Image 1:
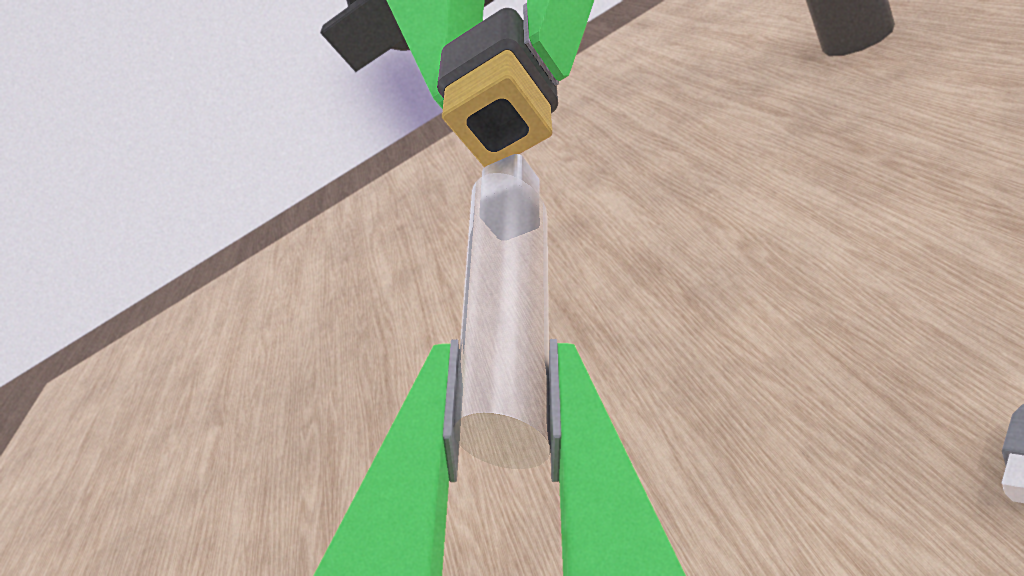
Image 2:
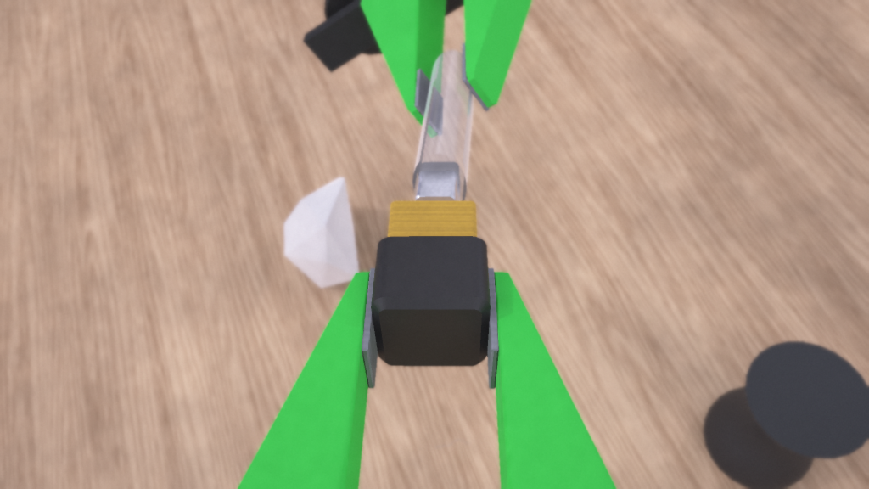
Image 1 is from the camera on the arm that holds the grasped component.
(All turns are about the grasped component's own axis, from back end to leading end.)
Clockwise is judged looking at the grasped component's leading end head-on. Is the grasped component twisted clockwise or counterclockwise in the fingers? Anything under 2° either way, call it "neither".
clockwise

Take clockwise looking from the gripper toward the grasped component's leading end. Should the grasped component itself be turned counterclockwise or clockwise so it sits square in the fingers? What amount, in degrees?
29° clockwise

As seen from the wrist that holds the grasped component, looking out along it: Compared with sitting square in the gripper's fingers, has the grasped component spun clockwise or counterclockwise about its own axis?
counterclockwise

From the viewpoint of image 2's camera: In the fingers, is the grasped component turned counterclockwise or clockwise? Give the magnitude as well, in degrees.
29° clockwise
